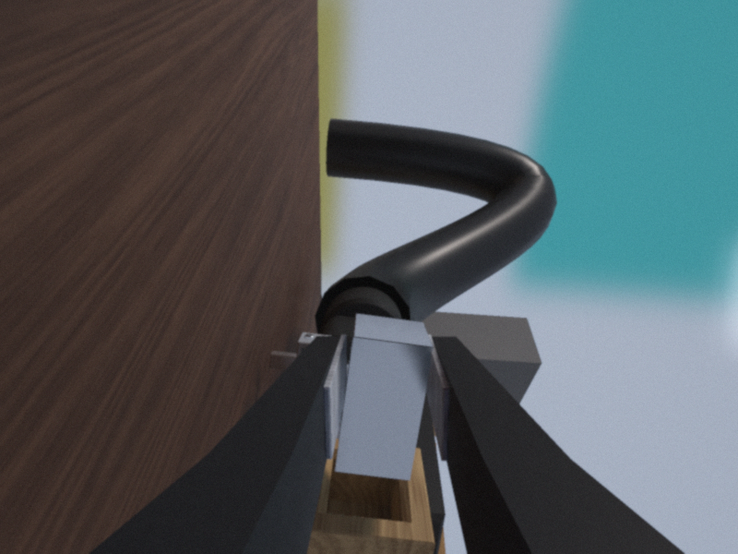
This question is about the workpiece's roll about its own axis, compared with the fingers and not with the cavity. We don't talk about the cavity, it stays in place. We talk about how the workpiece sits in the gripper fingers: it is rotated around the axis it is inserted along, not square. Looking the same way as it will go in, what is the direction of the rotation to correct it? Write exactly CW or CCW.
CW
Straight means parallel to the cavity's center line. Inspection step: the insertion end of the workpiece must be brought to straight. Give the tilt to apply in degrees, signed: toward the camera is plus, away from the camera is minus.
-5°
